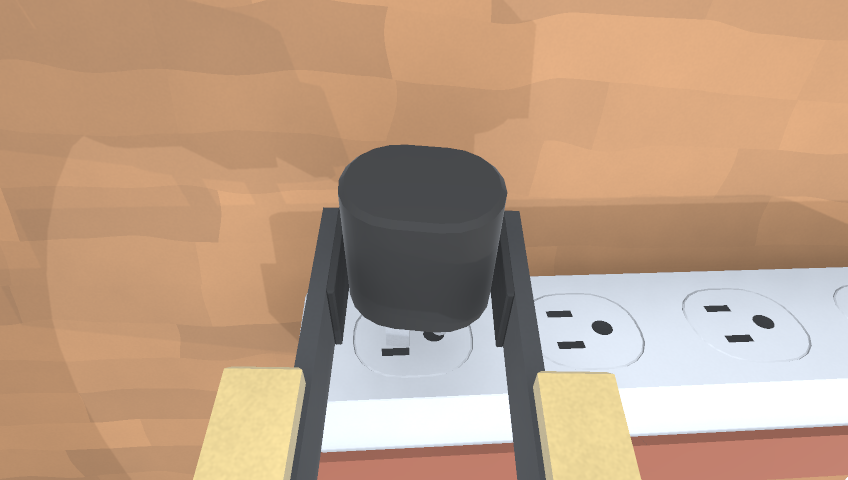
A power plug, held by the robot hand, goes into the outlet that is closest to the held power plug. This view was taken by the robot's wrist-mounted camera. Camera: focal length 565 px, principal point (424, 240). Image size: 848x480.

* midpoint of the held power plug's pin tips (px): (418, 327)
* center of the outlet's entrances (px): (413, 334)
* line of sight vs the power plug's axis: 34.4°
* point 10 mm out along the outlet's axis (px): (413, 308)
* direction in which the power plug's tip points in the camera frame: [-0.02, 0.68, 0.73]
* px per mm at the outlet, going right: 3.5
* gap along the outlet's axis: 1.8 mm
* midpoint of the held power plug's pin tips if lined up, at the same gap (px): (413, 330)
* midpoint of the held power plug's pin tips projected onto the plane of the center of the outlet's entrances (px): (418, 331)
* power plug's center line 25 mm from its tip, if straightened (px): (420, 256)
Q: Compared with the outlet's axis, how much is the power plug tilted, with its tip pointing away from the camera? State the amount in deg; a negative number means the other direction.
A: 11.7
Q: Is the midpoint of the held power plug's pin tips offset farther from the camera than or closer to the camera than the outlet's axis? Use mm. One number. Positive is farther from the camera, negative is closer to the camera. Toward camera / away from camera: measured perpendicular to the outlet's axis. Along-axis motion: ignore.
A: 1.1
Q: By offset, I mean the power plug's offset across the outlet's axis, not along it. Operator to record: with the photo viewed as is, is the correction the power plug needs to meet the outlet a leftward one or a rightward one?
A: Leftward
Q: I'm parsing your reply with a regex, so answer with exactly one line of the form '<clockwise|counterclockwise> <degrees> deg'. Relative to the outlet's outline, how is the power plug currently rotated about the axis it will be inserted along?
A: clockwise 9.4 deg
